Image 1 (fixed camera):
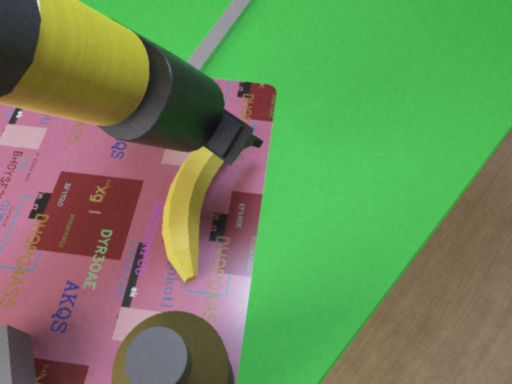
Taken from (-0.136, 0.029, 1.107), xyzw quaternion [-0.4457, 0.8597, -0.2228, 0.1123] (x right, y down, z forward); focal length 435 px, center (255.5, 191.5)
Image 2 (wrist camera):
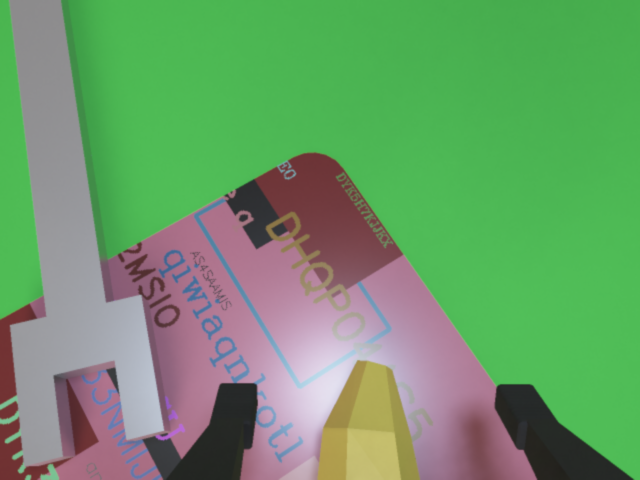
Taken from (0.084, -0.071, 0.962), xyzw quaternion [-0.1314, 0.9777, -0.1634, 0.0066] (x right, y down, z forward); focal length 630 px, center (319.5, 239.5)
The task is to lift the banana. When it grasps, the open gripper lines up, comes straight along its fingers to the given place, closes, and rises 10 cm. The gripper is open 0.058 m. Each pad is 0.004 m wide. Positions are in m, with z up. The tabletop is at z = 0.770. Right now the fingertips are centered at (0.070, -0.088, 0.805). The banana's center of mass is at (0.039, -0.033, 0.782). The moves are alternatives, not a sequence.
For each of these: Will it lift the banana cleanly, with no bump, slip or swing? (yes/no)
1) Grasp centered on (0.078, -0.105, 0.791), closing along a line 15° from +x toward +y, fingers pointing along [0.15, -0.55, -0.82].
no
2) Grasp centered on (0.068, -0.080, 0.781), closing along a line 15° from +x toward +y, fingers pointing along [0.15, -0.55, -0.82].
yes
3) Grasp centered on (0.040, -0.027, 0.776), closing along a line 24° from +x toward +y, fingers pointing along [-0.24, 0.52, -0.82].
yes
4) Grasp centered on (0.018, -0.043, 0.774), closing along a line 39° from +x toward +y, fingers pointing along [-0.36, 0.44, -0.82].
no
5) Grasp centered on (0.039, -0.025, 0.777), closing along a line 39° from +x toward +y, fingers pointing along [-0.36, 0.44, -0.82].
yes
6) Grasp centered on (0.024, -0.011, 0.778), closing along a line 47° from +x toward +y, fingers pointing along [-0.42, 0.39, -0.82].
yes
